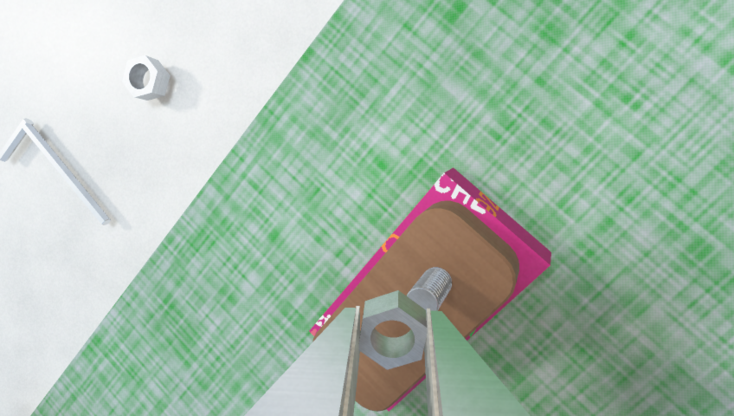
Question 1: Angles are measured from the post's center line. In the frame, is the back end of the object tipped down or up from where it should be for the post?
down

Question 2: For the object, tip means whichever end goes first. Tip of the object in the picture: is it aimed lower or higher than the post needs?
higher

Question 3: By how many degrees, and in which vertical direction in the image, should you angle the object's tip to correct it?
7° down

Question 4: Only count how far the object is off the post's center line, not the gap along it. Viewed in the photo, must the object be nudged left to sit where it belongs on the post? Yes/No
No

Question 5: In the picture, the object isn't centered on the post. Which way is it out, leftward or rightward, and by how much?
Leftward, 3.4 mm

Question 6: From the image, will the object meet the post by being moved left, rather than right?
No

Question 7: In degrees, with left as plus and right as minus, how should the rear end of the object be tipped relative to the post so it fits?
+19°
